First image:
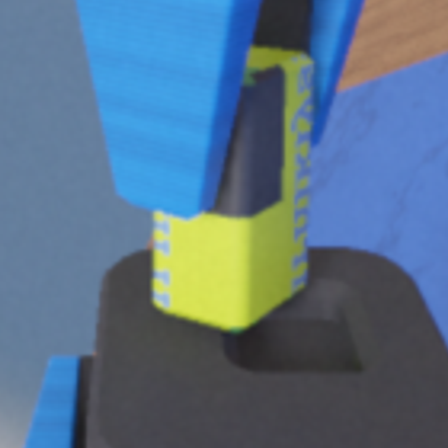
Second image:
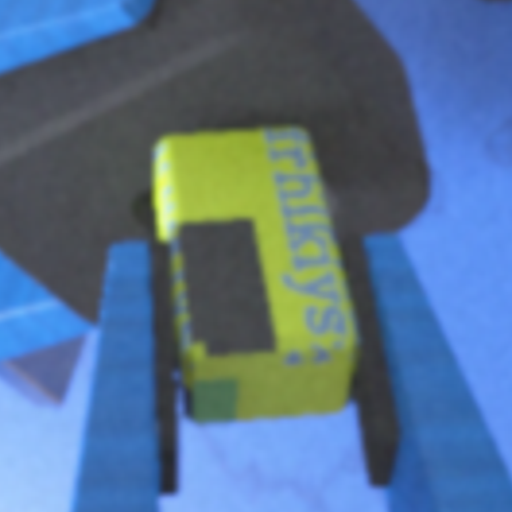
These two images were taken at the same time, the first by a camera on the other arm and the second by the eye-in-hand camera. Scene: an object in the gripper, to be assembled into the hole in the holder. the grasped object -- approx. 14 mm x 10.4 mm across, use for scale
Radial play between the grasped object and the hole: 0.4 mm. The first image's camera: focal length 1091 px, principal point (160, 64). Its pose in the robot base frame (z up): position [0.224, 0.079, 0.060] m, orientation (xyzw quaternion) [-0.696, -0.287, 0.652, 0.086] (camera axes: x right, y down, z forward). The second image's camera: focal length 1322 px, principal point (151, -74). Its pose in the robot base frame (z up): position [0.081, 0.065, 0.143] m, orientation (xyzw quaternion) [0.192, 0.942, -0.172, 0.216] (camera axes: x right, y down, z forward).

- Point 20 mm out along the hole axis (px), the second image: (250, 389)

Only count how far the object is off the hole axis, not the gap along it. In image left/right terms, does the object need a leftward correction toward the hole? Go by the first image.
No

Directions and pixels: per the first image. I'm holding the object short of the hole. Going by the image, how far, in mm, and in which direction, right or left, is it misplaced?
6.2 mm, left

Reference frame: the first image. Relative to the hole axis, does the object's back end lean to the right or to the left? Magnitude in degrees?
0°

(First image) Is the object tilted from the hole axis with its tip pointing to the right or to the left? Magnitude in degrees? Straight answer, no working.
0°
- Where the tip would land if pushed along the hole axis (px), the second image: (230, 160)

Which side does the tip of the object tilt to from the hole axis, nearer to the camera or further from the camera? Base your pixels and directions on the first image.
Nearer

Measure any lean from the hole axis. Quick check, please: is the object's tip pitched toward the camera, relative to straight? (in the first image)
Yes
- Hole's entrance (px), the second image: (234, 207)

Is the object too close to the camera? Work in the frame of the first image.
No.

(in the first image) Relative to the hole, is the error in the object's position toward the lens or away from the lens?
Away from the lens
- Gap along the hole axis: 0.0007 m
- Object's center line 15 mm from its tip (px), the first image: (234, 152)
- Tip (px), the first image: (231, 298)
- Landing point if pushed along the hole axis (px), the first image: (231, 305)
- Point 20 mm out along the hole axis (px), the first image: (302, 124)
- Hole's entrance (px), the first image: (294, 322)
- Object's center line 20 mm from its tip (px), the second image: (263, 343)
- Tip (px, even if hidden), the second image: (230, 166)
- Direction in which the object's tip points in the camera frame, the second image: [-0.08, -0.58, 0.81]

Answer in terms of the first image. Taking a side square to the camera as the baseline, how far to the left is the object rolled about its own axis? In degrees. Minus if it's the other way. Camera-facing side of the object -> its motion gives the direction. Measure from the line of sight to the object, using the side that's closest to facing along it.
30

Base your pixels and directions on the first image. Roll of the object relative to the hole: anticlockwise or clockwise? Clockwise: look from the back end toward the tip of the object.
Clockwise

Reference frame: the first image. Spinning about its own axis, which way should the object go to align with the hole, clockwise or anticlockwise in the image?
It should go anticlockwise.

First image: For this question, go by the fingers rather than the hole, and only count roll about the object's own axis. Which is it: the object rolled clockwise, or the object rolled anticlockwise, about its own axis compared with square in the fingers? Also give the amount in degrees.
0°
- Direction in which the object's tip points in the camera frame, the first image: [0.00, 0.98, 0.20]
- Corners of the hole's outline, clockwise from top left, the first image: (231, 285), (340, 285), (367, 363), (242, 363)
